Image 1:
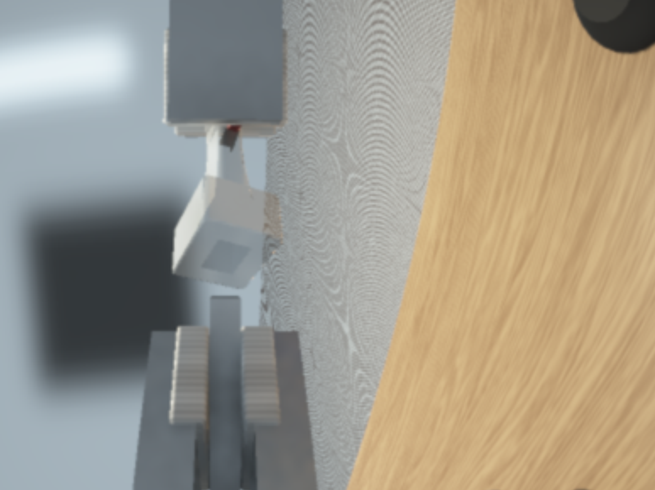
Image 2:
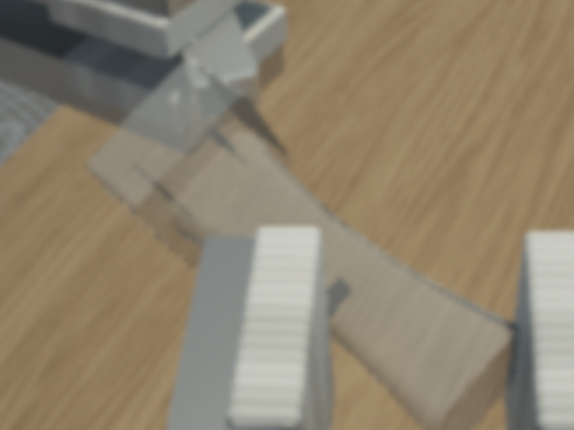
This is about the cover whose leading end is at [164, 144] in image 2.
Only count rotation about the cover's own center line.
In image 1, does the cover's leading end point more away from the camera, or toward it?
Toward
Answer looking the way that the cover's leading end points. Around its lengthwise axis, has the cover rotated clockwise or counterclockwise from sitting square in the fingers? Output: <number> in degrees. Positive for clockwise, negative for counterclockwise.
-24
